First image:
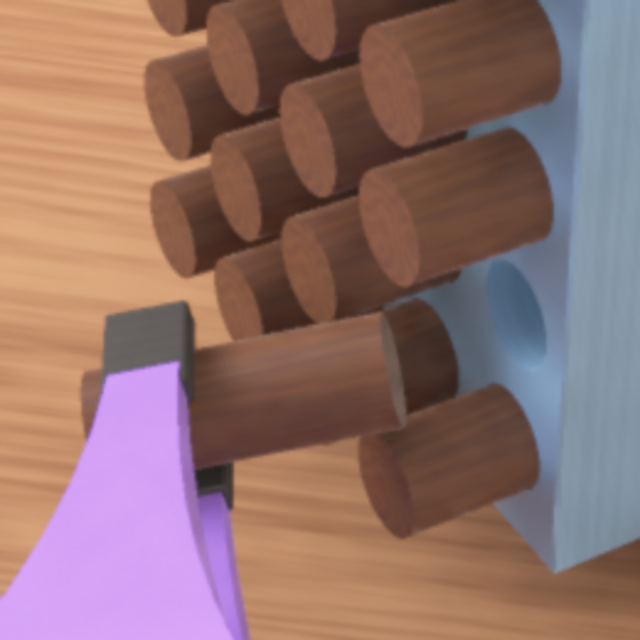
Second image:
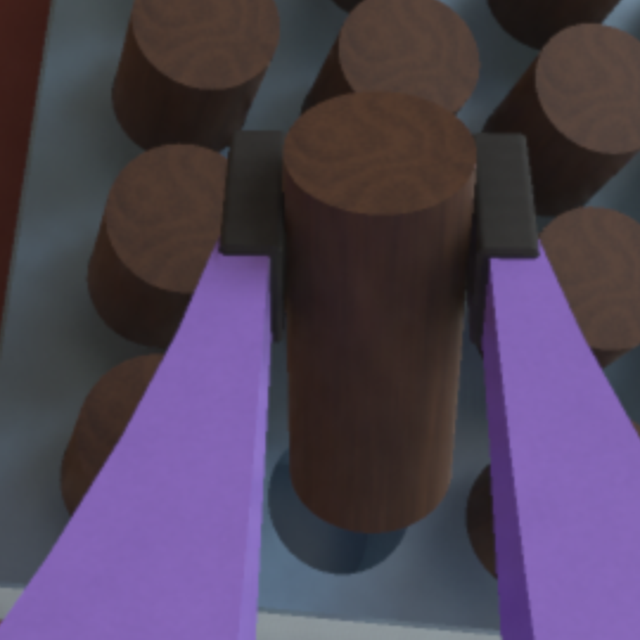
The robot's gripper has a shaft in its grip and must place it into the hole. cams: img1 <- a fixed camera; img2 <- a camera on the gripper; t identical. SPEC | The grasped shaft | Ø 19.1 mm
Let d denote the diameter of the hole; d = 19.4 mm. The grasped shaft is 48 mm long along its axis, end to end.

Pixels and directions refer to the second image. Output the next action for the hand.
Tilt the shaft's tail end 11 deg right and 28 deg toward the bottom of the picture, pivoting on its tip. Move the shaft 2 mm right and 1 mm toward the top of the picture. Then guide it straight in.
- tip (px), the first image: x=393, y=370
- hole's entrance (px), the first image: x=515, y=314
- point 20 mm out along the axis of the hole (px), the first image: x=410, y=352
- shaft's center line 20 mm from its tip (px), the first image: x=271, y=394
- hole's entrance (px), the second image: x=340, y=499
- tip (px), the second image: x=370, y=466
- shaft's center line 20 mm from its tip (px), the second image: x=373, y=349
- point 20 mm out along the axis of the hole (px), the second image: x=378, y=469
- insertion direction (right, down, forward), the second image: [-0.23, 0.37, 0.90]
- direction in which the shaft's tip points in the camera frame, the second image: [-0.01, 0.76, 0.64]
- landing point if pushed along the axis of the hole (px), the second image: x=326, y=502
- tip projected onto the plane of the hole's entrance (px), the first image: x=517, y=325
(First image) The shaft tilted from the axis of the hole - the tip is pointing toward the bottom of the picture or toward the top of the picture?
down
